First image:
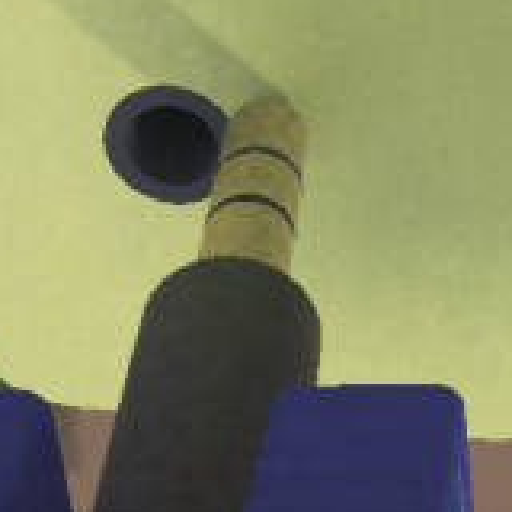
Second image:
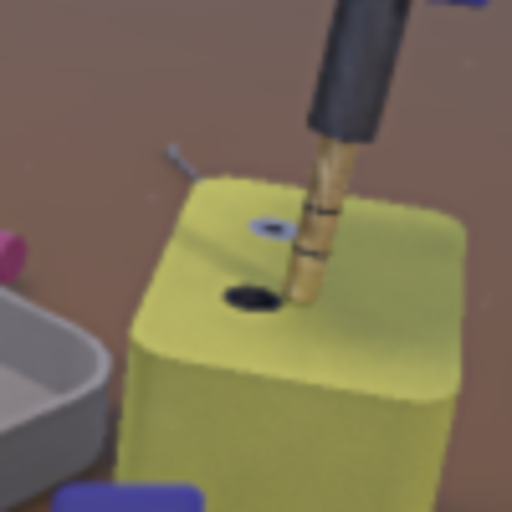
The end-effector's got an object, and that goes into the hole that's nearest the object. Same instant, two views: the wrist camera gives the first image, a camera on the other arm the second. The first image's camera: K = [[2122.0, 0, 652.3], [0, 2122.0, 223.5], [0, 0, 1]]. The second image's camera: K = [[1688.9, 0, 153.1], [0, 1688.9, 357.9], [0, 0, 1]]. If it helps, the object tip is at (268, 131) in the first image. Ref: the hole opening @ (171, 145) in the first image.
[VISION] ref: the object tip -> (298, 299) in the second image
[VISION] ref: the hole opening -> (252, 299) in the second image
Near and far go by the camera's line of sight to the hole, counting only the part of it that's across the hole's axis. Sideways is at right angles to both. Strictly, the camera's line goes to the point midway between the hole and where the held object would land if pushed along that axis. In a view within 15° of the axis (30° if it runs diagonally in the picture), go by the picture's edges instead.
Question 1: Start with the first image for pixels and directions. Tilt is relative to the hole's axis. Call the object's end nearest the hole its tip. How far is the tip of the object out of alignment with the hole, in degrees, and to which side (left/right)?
3.2 degrees, left
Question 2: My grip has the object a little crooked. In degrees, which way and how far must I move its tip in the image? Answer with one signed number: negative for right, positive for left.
-3.2°
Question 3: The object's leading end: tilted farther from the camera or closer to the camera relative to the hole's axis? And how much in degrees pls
5.0° farther
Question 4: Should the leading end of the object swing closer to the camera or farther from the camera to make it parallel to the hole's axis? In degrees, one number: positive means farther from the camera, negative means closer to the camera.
-5.0
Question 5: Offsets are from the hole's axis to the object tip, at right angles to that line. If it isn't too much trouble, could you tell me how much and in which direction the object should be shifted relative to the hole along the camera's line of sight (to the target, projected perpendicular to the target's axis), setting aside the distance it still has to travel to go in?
4.4 mm away from the camera
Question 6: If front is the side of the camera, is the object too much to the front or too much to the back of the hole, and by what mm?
Too much to the front, 4.4 mm.
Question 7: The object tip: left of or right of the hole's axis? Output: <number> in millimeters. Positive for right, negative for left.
+6.5
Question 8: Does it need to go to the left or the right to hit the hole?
left
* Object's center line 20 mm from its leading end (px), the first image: (245, 258)
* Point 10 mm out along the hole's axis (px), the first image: (145, 213)
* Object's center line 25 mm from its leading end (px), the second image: (333, 159)
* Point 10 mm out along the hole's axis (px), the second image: (260, 244)
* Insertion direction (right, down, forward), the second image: [-0.11, 0.88, 0.46]
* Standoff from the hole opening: 0.4 mm
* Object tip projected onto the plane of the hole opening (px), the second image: (298, 301)
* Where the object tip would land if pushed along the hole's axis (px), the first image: (268, 128)
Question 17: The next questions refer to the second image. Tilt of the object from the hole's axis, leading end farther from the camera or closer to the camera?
Closer
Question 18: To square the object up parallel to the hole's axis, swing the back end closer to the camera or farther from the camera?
Closer
